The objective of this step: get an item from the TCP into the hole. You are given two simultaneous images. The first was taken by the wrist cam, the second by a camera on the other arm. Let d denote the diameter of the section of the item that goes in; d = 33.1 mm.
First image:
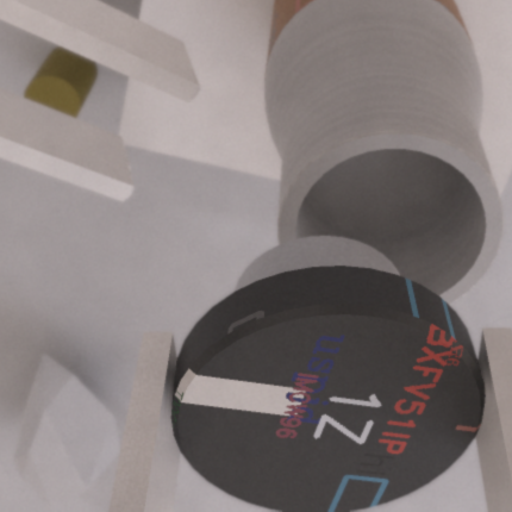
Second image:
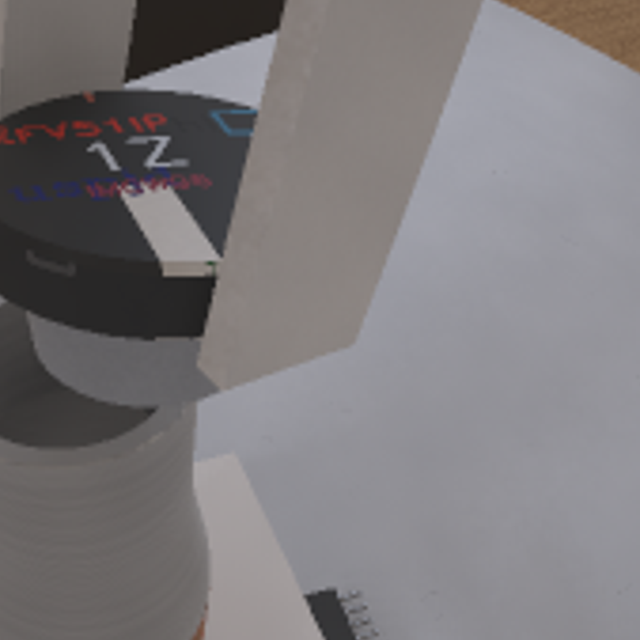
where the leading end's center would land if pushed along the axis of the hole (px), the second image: (143, 398)
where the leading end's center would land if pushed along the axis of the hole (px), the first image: (318, 259)
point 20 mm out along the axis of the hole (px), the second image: (56, 256)
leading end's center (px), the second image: (144, 333)
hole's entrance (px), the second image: (64, 360)
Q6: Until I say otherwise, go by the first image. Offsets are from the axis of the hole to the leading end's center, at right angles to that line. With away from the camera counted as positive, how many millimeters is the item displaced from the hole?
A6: 5 mm
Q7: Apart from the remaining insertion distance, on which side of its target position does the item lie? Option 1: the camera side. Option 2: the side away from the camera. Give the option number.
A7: 2
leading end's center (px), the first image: (318, 302)
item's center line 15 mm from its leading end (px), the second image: (151, 237)
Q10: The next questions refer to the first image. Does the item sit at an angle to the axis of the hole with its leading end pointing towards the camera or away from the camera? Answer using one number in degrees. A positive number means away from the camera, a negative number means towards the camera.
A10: -5.8
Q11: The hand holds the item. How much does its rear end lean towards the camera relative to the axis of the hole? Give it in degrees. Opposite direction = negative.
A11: -5.8
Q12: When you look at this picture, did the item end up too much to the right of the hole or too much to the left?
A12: left
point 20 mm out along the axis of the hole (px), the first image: (399, 301)
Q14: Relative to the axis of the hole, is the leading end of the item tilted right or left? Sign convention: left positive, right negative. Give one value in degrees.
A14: 3.2
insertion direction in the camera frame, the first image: [-0.01, -0.51, 0.86]
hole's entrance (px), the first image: (390, 232)
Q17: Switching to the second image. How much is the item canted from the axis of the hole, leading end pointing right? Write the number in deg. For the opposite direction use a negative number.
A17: -3.0
